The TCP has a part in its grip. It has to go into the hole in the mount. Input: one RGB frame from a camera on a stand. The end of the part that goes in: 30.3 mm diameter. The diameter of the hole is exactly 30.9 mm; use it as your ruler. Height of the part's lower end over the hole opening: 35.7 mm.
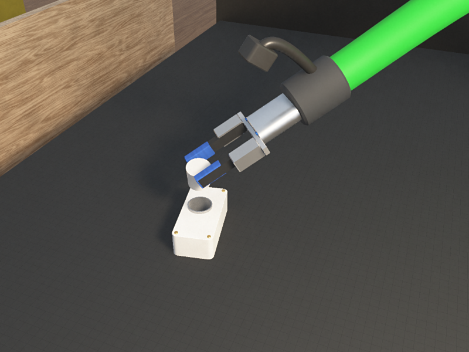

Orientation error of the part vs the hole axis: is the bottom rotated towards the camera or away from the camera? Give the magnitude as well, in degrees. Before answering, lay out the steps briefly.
If it were straight, the part would be seen about 55° from end-on
It's seen about 41° from end-on
Its back end leans 55 - 41 = 14° towards the camera, so its bottom points away from the camera
=> away, 14 degrees
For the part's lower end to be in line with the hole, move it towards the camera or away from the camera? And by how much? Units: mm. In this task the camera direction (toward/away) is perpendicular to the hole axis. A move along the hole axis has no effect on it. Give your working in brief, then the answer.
Bottom at [199, 182], hole at [199, 204]
Gap along the axis ≈ 35.7 mm
Pushed straight in, it lands at [199, 204]
Its miss has a component of 0.1 px towards the camera
Scale that way ≈ 0.46 px/mm
Offset = 0.1 / 0.46 = 0.2 mm
=> away, 0.2 mm
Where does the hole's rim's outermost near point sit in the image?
[200, 211]
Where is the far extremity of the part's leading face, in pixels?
[198, 174]
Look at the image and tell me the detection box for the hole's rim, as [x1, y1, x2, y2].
[188, 197, 211, 211]
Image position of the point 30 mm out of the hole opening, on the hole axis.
[199, 186]
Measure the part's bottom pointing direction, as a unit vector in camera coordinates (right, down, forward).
[-0.04, 0.66, 0.75]
